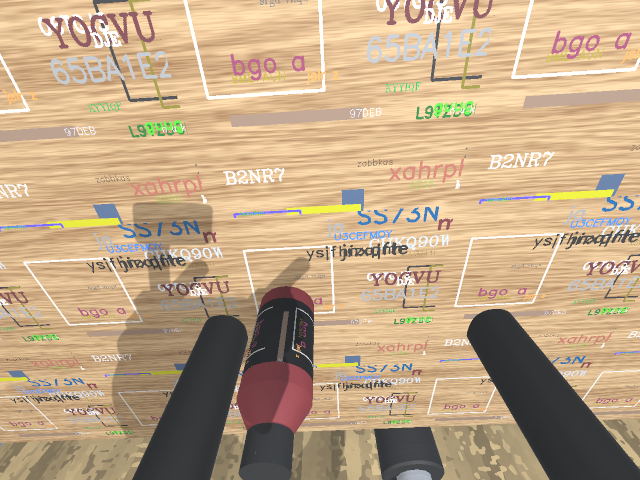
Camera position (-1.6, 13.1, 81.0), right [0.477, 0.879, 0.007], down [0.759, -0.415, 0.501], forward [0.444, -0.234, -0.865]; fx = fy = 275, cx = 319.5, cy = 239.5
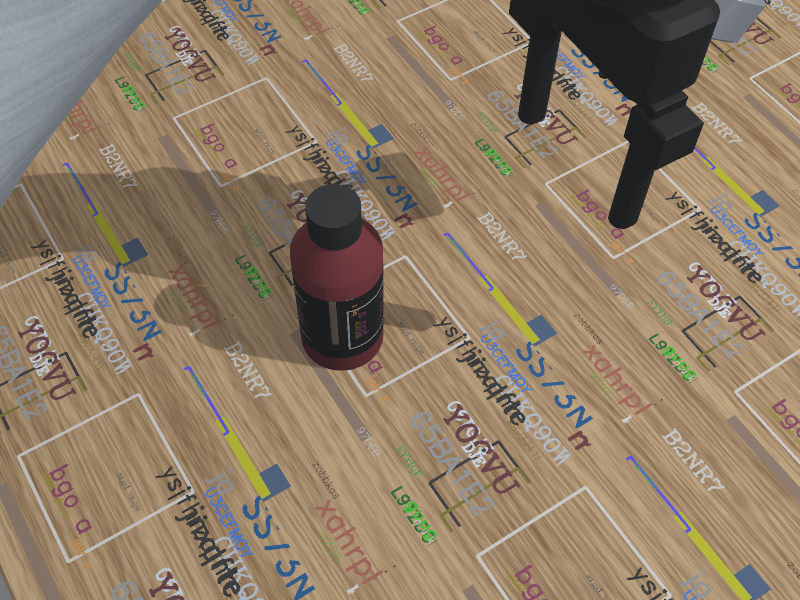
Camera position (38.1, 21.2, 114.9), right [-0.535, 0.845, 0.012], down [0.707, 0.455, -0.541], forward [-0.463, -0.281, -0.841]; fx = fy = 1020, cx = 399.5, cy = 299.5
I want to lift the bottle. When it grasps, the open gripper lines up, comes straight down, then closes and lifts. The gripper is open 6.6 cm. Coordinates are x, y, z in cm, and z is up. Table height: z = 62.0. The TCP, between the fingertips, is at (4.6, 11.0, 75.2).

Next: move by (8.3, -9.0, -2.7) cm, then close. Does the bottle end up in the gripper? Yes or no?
Yes

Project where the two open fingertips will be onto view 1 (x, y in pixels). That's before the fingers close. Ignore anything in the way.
(216, 432) and (327, 430)

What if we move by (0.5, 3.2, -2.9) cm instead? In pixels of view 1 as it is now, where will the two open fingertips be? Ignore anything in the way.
(342, 249) and (519, 245)

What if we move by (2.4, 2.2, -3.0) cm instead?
(340, 291) and (498, 287)
